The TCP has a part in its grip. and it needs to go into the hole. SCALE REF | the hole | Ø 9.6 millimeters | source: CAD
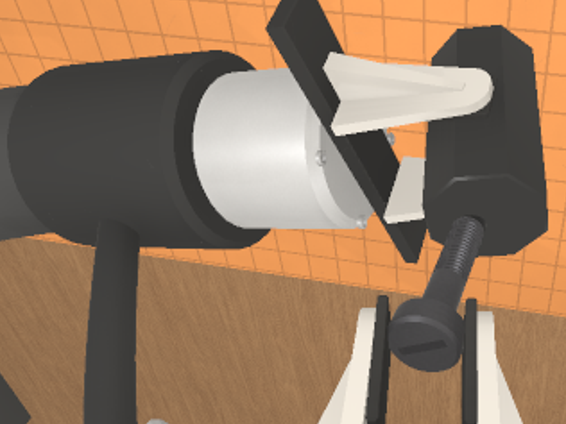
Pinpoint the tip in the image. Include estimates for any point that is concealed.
[468, 229]
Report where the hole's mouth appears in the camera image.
[471, 225]
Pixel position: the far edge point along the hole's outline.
[471, 235]
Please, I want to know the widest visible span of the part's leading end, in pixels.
32
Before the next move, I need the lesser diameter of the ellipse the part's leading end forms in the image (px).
25
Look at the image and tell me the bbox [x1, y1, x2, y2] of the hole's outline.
[455, 215, 486, 235]
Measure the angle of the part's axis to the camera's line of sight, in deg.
37.8
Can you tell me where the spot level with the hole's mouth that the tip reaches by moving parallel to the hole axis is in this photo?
[468, 154]
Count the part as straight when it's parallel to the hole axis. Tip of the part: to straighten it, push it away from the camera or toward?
Toward
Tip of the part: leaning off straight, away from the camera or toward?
Away
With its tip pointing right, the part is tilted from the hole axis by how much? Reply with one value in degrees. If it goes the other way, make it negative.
12.7
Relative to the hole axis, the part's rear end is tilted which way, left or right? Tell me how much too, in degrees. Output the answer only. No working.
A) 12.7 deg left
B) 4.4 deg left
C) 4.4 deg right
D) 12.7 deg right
A
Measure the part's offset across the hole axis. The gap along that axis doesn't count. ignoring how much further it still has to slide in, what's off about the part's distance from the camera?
it's too close
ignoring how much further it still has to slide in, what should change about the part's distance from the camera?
make it farther
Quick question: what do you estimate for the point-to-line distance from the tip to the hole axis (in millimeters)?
28.6
